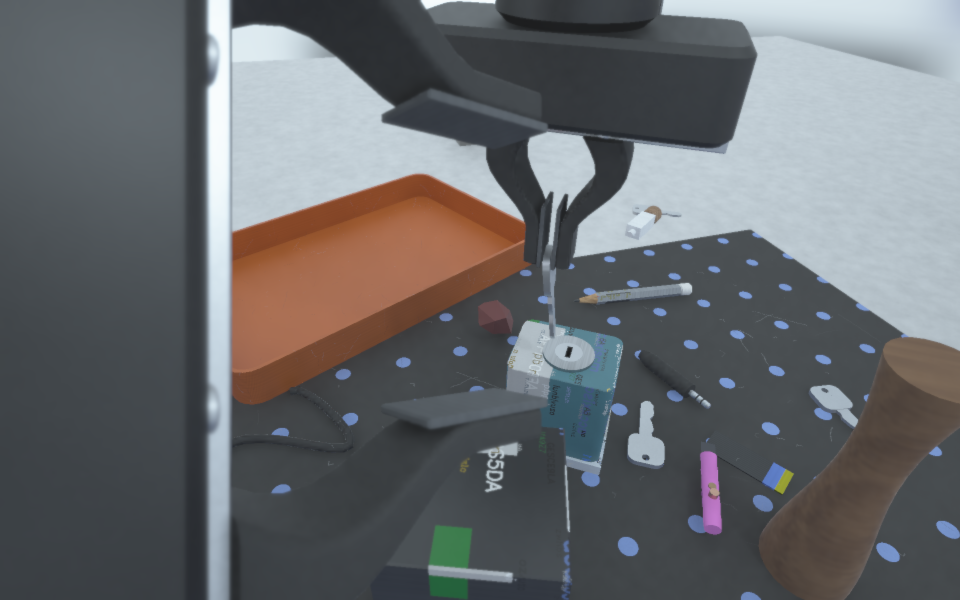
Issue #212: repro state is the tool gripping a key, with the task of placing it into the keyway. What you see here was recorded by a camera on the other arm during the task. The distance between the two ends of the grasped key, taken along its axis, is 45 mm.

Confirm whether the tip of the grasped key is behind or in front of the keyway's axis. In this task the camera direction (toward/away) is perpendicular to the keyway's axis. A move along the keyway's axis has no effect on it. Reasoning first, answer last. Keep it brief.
Lower end at (552, 336), keyway at (568, 352)
Gap along the axis ≈ 14.3 mm
Pushed straight in, it lands at (550, 359)
Its miss has a component of 10.5 px toward the viewer
Scale that way ≈ 1.38 px/mm
Offset = 10.5 / 1.38 = 7.6 mm
Answer: In front
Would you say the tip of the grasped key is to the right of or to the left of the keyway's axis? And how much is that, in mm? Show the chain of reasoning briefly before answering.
Lower end at (552, 336), keyway at (568, 352)
Gap along the axis ≈ 14.3 mm
Pushed straight in, it lands at (550, 359)
Its miss has a component of 17.5 px to the left
Scale that way ≈ 2.11 px/mm
Offset = 17.5 / 2.11 = 8.3 mm
Answer: Left, 8.3 mm
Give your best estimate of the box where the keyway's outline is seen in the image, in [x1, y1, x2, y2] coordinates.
[564, 346, 573, 358]
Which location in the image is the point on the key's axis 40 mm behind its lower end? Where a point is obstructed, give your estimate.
(548, 261)
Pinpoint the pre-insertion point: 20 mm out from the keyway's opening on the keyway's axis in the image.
(573, 319)
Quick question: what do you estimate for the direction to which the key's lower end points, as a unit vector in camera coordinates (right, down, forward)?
[0.11, 0.83, 0.54]
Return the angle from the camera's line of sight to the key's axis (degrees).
52 degrees
